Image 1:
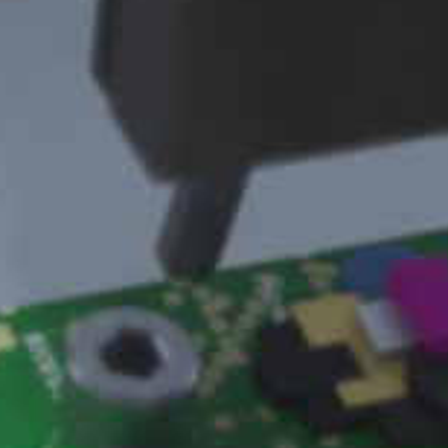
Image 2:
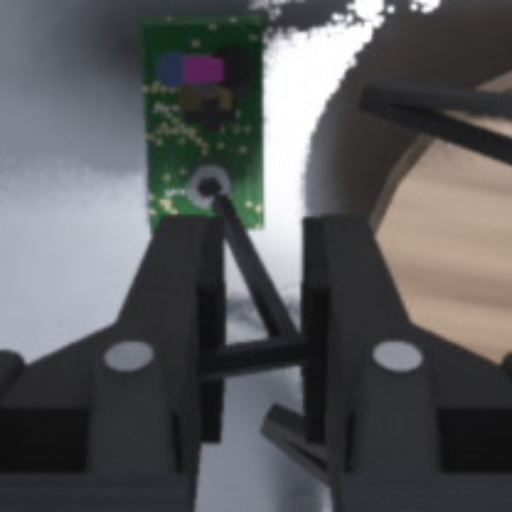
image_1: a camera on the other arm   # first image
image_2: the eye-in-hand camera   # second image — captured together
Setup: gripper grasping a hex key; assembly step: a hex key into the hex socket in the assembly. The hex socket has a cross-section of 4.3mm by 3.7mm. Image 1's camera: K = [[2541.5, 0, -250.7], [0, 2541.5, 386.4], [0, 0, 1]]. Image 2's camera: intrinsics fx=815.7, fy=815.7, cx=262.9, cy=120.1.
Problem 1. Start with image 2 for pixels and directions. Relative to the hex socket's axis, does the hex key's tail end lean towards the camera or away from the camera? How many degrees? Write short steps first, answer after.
Tip at [220, 202]
30 mm back along its center line: [264, 294]
If it were straight, that would be at [228, 297]
The difference has a component of 1.5 px away from the camera
At about 6.24 px/mm, that's 1.5 / 6.24 = 0.2 mm
Its tail end leans asin(0.2 / 30) = 0° that way
So: 0°

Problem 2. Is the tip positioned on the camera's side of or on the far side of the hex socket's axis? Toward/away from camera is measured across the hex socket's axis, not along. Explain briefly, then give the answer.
Image 2: tip at [220, 202], hex socket at [209, 188]
Image 1: tip at [185, 261], hex socket at [132, 352]
Let g be the gap along the axis, d the offset away from image 2's camera, and s the offset to the right in image 2
s ≈ 1.8 mm
In image 2 it looks 2.6 mm out along the axis: 0.42 g + 0.91 d - 0.01 s = 2.6
In image 1 it looks 5.9 mm out along the axis: 0.7 g - 0.36 d - 0.62 s = 5.9
Solving: g = 9.3 mm, d = -1.4 mm
So: camera's side

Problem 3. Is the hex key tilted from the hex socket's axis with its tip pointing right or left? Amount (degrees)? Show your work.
Tip at [220, 202]
30 mm back along its center line: [264, 294]
If it were straight, that would be at [228, 297]
The difference has a component of 36.3 px right
At about 7.22 px/mm, that's 36.3 / 7.22 = 5.0 mm
Its tail end leans asin(5.0 / 30) = 10° that way, so its tip points left
So: left, 10°
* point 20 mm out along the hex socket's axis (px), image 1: [175, 114]
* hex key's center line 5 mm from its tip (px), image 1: [202, 211]
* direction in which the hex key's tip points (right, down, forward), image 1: [-0.05, 0.55, 0.83]
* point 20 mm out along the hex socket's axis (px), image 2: [212, 240]
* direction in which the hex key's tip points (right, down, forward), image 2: [-0.25, -0.33, 0.91]
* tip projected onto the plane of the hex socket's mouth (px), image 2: [218, 180]
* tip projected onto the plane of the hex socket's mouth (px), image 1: [164, 367]

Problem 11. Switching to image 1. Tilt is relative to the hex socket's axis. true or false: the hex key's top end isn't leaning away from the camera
true

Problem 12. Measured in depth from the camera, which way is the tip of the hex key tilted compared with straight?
Away from the camera
